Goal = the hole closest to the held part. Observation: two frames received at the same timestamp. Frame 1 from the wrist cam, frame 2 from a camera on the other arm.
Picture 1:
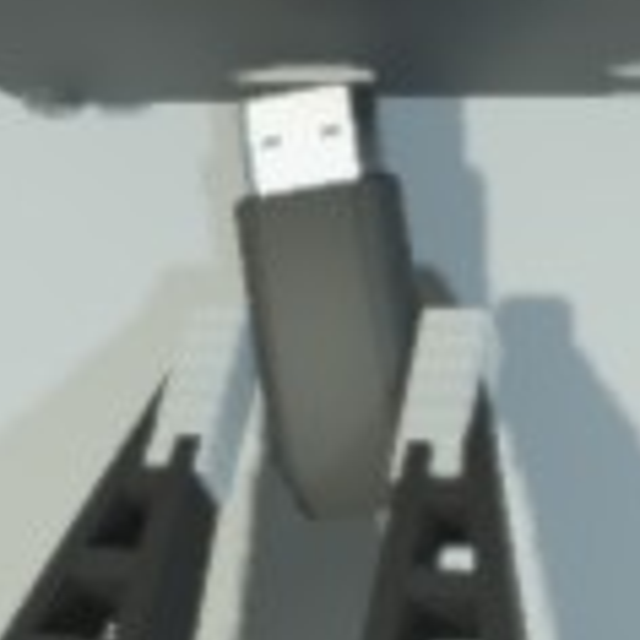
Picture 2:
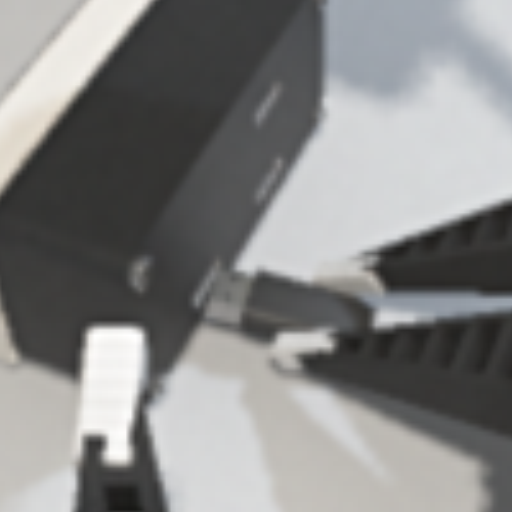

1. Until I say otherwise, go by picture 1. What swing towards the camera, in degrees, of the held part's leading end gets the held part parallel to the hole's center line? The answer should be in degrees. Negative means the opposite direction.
-4

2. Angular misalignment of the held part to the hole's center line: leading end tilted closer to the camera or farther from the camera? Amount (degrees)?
closer, 4°

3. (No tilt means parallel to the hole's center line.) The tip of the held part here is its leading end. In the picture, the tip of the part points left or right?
left

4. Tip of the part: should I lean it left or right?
Right.

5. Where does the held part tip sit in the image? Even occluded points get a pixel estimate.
[302, 94]

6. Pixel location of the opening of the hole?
[297, 74]

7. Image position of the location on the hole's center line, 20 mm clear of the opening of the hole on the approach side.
[285, 283]

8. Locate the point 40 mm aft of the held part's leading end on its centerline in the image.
[366, 504]

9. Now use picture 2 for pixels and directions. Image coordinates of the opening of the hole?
[207, 281]

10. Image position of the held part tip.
[213, 288]

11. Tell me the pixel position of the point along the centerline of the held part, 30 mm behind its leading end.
[330, 321]

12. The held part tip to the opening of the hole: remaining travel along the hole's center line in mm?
1.5 mm

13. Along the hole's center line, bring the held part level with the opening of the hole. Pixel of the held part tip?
[207, 286]

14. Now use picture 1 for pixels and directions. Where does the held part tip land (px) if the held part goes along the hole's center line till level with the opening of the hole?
[303, 79]
